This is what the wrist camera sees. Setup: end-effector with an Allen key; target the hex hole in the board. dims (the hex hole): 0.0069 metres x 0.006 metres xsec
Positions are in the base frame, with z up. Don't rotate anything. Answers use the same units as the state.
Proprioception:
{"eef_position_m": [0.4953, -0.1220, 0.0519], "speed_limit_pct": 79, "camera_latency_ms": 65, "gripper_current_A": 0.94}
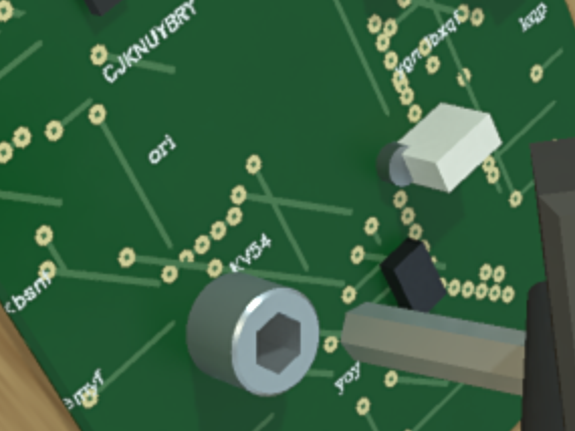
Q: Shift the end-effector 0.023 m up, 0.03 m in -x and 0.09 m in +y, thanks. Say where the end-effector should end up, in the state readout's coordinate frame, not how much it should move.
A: [0.4653, -0.0320, 0.0749]

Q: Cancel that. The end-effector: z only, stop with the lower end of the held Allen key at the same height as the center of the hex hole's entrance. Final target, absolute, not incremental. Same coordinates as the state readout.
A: [0.4953, -0.1220, 0.0415]
